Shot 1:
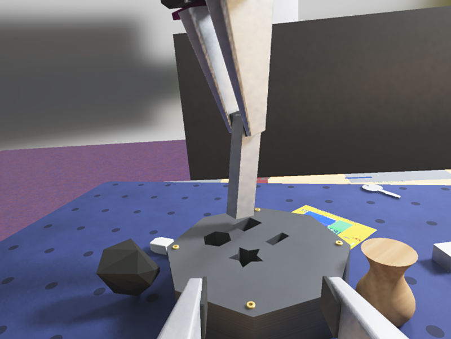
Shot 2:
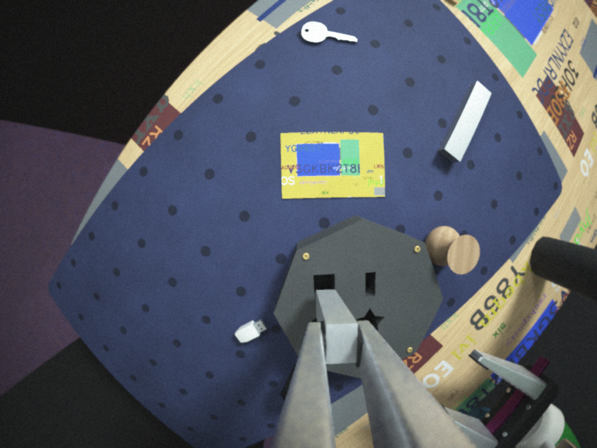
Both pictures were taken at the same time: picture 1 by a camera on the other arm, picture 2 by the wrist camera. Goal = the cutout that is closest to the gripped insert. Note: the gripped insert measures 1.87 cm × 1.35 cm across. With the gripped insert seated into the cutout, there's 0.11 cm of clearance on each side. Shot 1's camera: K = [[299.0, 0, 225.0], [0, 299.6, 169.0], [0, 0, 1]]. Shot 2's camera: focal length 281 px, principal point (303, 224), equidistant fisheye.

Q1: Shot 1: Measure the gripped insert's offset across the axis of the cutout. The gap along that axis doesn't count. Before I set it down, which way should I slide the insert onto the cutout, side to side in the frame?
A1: Right

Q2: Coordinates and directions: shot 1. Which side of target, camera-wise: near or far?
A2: Near.

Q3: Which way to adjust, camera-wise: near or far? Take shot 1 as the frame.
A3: Far.

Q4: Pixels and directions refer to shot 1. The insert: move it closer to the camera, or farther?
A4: Farther

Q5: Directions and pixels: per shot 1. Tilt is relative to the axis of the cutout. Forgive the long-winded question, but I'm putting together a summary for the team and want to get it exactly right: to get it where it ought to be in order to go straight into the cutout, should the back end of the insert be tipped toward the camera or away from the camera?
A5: Toward

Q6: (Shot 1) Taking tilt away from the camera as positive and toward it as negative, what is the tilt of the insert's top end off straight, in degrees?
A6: +6°

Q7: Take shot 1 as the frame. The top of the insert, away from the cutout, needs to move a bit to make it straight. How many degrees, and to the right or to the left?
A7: 8° to the left
